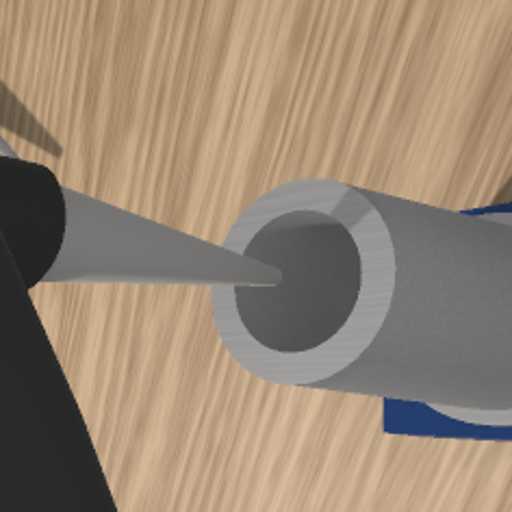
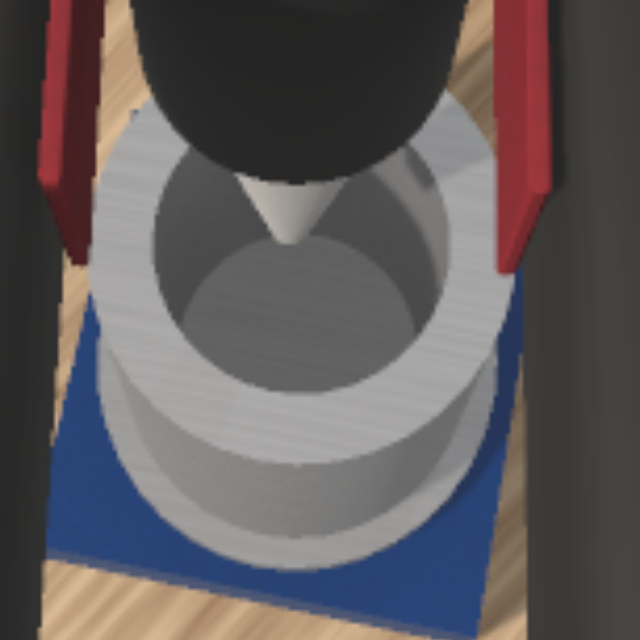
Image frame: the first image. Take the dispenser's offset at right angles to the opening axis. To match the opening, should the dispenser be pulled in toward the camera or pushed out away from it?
Pulled in
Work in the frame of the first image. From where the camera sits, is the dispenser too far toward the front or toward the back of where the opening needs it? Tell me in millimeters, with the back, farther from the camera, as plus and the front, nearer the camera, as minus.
+0.8 mm
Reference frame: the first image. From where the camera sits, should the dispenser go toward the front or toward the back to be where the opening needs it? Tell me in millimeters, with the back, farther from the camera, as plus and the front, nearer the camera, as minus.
-0.8 mm
